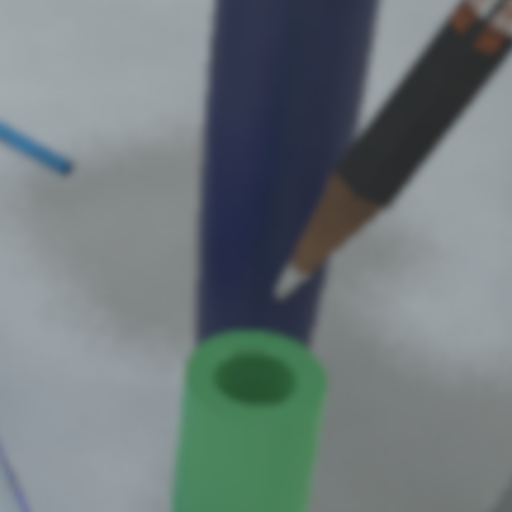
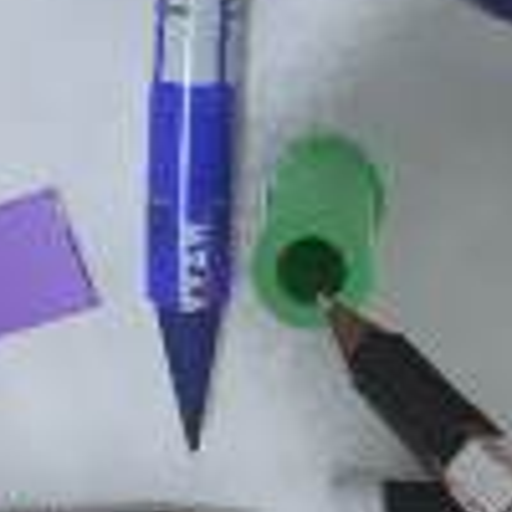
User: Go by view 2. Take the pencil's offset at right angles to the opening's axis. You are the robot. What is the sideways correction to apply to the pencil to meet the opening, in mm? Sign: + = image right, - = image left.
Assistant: -2 mm
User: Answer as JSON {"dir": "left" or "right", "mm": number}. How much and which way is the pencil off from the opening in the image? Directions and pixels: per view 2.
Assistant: {"dir": "right", "mm": 2}
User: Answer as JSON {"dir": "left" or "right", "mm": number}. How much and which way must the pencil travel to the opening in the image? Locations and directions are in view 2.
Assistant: {"dir": "left", "mm": 2}
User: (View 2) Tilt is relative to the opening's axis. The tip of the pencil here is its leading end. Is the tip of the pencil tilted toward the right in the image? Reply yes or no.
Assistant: no
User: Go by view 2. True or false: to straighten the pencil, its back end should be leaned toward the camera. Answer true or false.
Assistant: true
